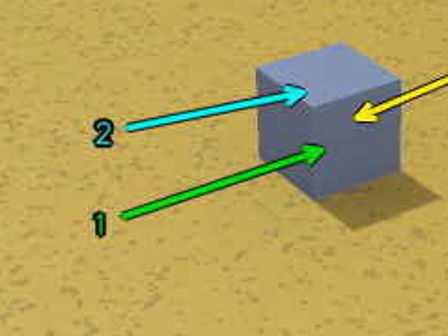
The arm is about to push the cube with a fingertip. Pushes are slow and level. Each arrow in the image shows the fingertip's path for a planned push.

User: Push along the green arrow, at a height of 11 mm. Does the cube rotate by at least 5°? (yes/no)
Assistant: yes
